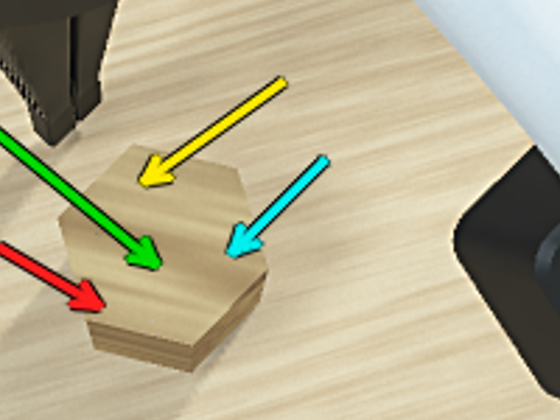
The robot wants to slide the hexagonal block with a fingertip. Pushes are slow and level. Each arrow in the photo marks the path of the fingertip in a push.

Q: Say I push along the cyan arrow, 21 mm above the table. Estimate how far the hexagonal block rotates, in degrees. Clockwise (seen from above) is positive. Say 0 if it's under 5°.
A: 16
